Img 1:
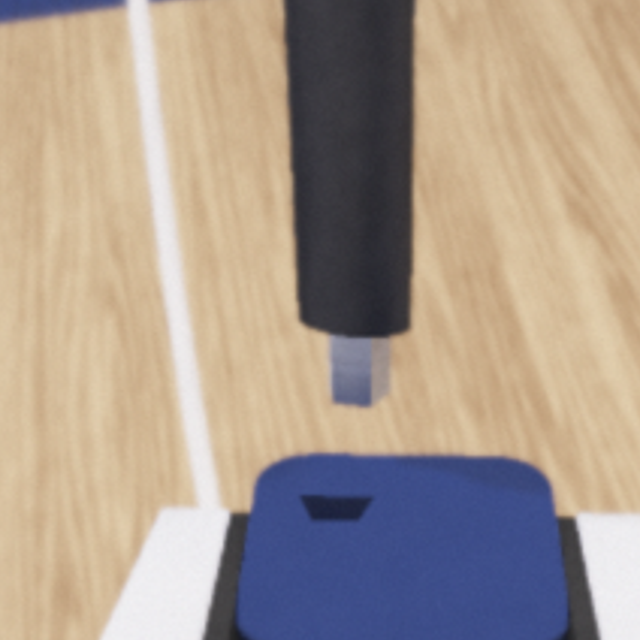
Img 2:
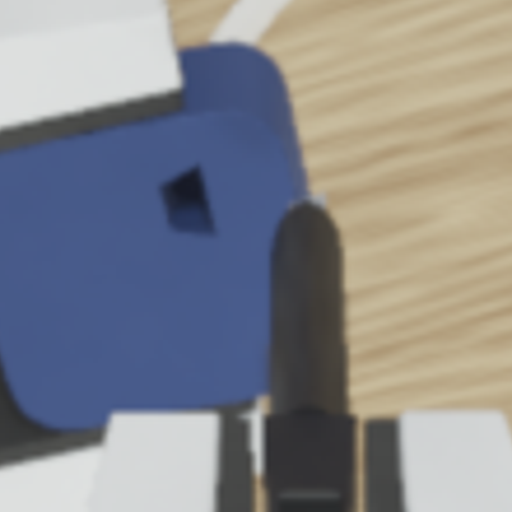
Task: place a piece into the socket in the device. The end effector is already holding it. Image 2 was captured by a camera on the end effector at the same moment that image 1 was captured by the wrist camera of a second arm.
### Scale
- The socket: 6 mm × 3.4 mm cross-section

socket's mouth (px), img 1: (336, 508)
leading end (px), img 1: (356, 397)
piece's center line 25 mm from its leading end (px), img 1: (350, 74)
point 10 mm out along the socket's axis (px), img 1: (332, 393)
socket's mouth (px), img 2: (186, 204)
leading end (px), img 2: (307, 223)
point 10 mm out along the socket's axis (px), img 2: (181, 258)
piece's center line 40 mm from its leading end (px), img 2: (309, 491)
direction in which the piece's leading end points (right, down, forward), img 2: [-0.04, -0.59, 0.81]
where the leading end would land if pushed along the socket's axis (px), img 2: (306, 199)
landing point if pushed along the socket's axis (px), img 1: (356, 447)
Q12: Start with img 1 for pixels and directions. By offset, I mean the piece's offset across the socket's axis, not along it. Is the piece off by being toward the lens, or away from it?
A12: Away from the lens, 9.0 mm.
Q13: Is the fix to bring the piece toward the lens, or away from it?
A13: Toward the lens, 9.0 mm.
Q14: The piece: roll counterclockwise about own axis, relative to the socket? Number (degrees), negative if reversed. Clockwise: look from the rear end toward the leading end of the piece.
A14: -11
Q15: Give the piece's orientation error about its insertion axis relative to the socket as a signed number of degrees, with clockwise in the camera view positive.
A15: 11°
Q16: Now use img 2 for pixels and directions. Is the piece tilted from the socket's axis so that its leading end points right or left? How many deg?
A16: 0°
